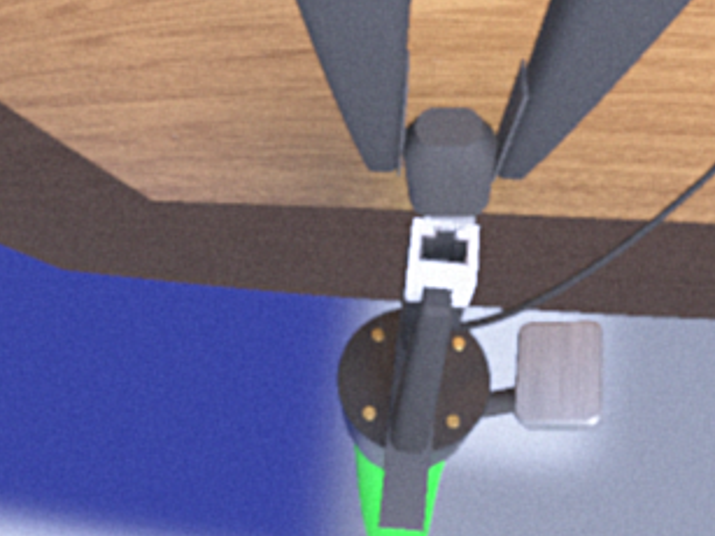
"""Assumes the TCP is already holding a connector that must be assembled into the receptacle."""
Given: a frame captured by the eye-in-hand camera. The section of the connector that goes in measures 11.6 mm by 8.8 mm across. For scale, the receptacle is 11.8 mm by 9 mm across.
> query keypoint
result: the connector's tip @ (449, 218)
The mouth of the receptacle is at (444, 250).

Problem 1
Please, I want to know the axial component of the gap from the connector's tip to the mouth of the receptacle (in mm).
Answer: 7.0 mm

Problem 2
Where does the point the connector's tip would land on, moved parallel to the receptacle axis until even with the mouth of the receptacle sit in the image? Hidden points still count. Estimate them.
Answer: (446, 231)

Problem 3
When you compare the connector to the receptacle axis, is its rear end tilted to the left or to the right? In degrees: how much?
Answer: Left, 5°

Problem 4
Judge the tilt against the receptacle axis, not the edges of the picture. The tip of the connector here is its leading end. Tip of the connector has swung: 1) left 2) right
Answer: 2

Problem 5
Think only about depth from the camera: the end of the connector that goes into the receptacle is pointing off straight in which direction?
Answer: Away from the camera

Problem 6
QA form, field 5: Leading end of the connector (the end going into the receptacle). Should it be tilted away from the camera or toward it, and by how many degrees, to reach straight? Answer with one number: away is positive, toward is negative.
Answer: -7°

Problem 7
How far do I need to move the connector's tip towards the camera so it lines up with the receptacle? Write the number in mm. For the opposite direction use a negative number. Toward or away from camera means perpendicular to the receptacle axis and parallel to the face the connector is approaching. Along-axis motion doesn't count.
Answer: 5.1

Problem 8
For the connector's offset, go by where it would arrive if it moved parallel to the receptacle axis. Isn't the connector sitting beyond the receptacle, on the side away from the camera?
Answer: Yes

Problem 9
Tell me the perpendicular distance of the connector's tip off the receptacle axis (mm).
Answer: 5.2 mm
